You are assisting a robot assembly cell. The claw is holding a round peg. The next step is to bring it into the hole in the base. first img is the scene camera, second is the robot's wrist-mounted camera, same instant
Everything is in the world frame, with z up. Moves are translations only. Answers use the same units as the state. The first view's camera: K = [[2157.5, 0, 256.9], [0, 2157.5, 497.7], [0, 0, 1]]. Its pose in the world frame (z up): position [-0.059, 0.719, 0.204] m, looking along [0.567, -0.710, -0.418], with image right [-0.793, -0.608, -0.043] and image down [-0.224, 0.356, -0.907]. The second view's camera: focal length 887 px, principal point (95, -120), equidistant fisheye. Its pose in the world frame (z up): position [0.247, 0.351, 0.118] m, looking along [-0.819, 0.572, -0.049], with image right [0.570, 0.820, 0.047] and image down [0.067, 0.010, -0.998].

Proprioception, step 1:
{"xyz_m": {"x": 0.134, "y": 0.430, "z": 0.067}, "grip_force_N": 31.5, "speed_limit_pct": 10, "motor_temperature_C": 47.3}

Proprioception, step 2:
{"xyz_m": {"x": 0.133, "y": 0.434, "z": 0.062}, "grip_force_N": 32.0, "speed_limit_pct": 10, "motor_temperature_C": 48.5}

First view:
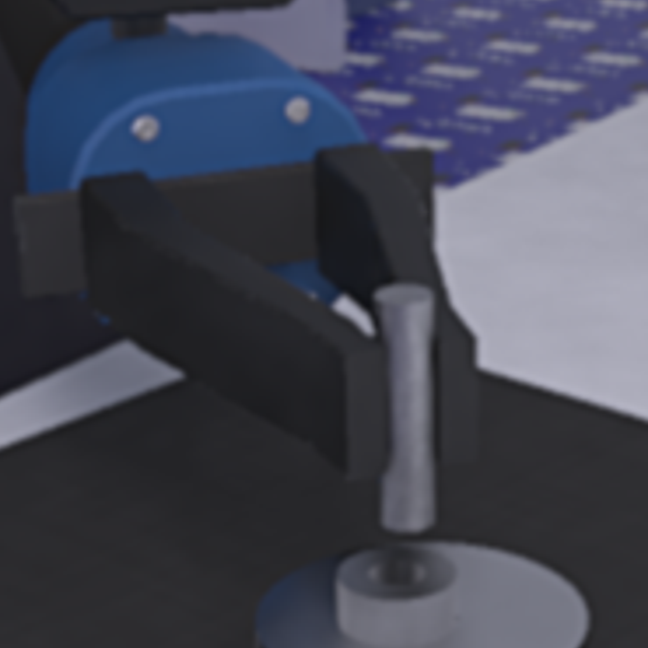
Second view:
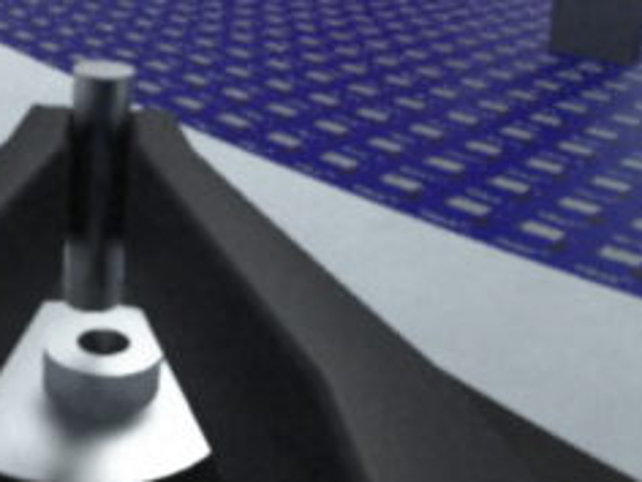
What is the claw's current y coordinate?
0.434 m

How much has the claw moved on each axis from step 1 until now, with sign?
{"x": -0.001, "y": 0.004, "z": -0.005}
